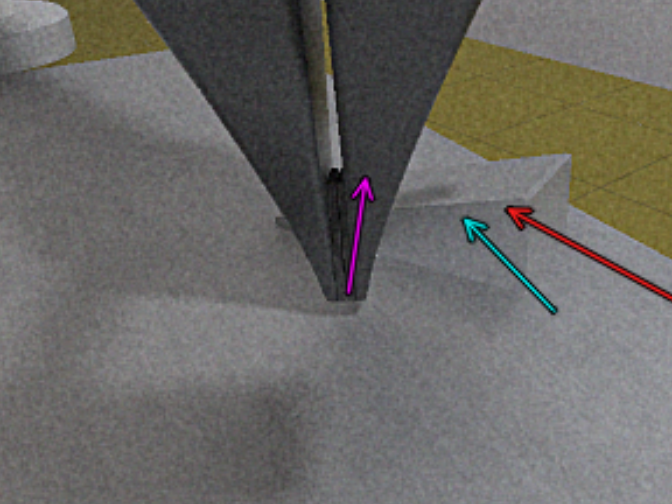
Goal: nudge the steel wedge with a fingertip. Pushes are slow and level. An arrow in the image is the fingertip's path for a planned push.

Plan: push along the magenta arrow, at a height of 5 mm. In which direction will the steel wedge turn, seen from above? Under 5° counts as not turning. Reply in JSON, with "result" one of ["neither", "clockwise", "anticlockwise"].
{"result": "clockwise"}
